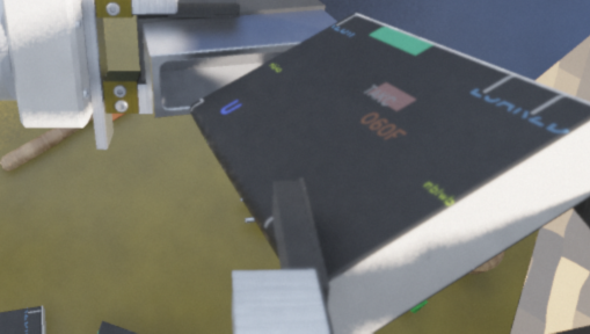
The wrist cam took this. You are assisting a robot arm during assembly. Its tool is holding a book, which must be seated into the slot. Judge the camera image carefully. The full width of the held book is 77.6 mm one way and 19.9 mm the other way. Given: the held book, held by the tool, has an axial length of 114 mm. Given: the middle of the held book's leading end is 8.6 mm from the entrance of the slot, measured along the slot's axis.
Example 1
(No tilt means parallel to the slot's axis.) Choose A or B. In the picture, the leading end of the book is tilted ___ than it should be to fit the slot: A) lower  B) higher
A
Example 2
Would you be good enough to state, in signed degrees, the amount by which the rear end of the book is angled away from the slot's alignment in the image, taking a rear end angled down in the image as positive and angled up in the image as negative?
-7°
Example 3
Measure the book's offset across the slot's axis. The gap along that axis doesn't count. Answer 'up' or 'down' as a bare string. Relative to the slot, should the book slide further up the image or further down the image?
down
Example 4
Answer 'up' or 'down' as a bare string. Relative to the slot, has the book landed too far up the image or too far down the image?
up
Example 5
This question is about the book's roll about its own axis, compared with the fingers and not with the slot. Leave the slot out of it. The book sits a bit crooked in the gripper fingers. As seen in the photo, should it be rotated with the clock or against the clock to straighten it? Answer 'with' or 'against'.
with
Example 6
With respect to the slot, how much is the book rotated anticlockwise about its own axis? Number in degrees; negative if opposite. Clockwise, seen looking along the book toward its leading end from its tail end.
24
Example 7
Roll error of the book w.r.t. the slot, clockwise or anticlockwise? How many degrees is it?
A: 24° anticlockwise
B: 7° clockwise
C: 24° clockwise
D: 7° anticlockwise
A
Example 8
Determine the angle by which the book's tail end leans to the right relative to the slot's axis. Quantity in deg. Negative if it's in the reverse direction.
4
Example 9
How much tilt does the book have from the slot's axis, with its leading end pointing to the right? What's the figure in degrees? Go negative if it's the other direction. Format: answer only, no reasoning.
-4
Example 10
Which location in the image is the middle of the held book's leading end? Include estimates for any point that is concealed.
(282, 78)
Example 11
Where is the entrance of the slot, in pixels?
(255, 77)
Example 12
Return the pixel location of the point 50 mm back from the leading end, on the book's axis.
(339, 124)
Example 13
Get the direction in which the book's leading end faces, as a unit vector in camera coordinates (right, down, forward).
[-0.24, -0.25, 0.94]
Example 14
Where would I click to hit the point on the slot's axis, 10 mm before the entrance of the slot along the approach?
(262, 88)
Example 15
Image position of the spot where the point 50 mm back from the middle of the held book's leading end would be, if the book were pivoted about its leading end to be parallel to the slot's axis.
(328, 142)
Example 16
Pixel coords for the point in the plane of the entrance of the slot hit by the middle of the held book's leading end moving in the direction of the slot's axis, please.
(275, 70)
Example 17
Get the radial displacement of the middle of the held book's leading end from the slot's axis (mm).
9.0 mm
